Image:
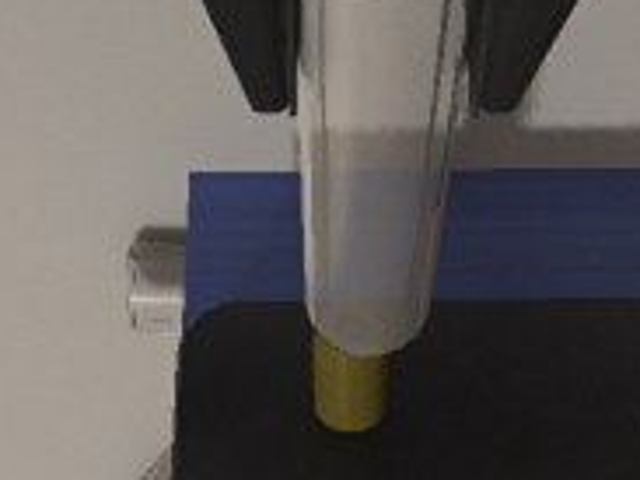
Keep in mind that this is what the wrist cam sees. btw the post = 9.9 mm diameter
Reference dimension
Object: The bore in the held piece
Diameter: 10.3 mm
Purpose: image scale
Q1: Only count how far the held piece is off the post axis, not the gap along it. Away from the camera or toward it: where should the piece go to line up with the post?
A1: Away from it
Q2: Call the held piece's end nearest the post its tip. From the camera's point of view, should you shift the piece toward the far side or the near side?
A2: The far side
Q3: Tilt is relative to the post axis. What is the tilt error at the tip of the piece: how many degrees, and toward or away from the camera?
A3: 11° away from the camera
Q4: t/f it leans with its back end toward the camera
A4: true
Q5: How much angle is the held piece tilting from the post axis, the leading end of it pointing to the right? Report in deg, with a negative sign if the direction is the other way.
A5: -1
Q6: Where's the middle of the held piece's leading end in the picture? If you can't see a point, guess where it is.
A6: (368, 298)
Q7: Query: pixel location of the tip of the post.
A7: (351, 326)
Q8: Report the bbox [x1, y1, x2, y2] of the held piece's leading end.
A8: [306, 242, 429, 356]
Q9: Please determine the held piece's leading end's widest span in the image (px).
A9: 124
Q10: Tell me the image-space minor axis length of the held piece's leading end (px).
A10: 114
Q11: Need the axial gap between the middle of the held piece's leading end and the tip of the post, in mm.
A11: 11.7
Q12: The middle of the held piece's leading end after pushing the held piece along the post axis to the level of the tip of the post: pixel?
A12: (366, 365)
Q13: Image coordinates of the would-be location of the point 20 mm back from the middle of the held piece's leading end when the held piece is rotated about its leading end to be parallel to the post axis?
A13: (372, 157)
